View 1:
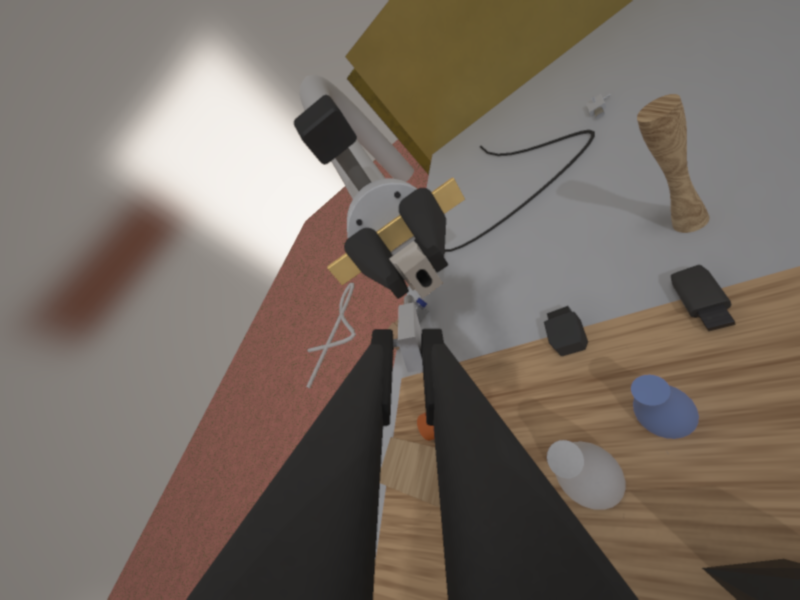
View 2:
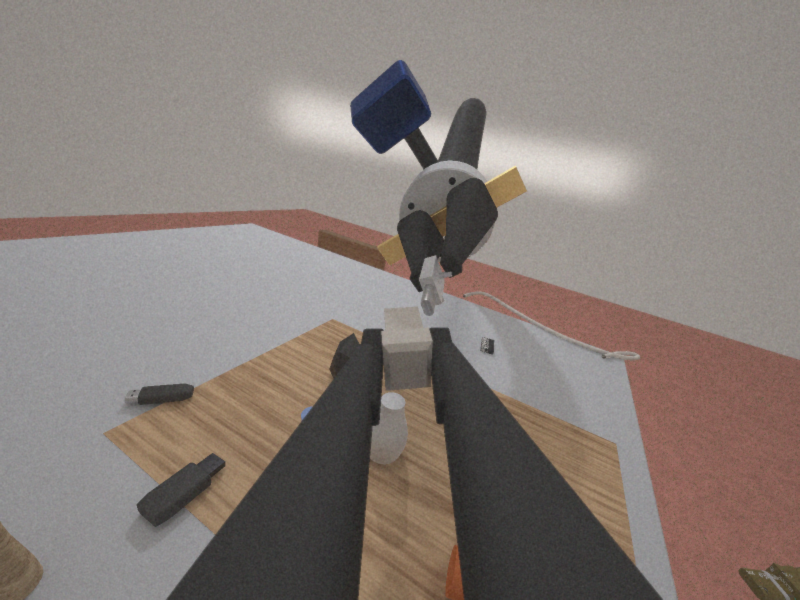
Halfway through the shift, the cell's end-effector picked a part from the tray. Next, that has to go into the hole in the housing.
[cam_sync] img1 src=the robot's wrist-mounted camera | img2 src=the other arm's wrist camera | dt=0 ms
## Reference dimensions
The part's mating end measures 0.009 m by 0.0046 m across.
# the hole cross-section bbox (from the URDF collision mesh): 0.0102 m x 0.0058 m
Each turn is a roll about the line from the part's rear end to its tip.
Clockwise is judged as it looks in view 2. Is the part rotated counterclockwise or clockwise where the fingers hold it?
Clockwise
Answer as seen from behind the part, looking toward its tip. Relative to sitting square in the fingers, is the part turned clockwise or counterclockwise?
Counterclockwise
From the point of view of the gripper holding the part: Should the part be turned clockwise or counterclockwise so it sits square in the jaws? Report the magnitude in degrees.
13 degrees clockwise
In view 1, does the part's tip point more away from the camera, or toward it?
Away
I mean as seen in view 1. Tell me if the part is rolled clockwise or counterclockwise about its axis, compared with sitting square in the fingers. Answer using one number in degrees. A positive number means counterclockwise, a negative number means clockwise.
13
